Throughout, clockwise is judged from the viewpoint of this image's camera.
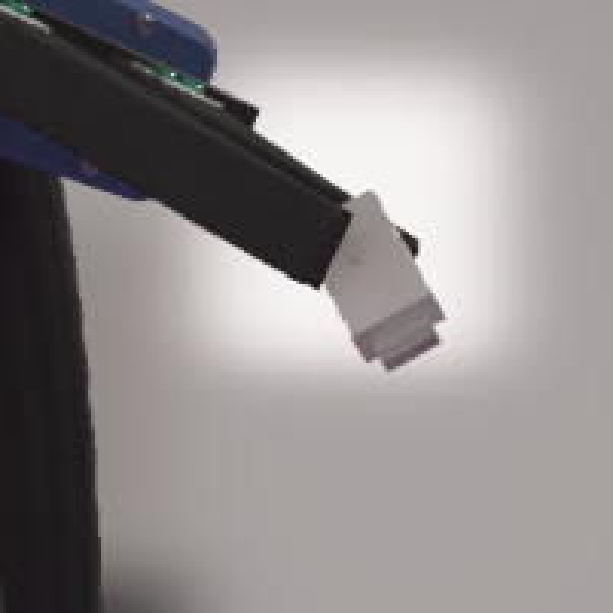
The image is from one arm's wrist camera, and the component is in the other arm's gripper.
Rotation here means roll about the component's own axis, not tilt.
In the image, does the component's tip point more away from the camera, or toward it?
toward
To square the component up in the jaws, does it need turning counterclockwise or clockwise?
counterclockwise
